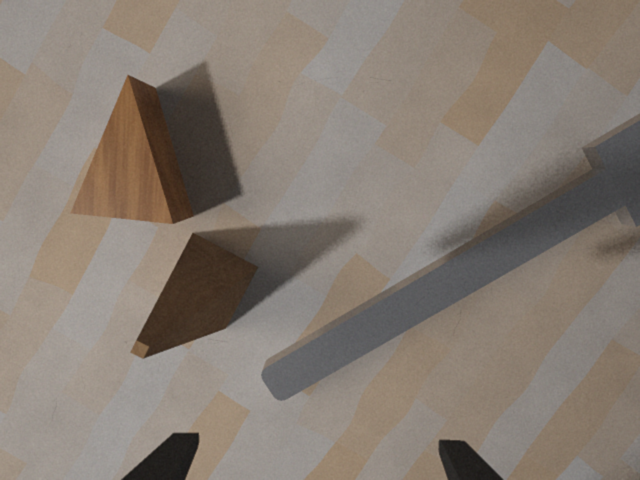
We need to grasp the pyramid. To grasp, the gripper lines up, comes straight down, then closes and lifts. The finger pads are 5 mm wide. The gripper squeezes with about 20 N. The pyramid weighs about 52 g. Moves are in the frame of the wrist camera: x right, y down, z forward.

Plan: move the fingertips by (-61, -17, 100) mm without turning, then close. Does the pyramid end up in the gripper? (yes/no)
no

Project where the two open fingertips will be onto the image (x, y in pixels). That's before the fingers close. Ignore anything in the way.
(135, 332) and (283, 336)

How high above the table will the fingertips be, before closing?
34 mm

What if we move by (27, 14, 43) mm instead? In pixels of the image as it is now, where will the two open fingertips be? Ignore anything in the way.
(286, 428) and (475, 433)

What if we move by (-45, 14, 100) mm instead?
(163, 387) and (311, 391)
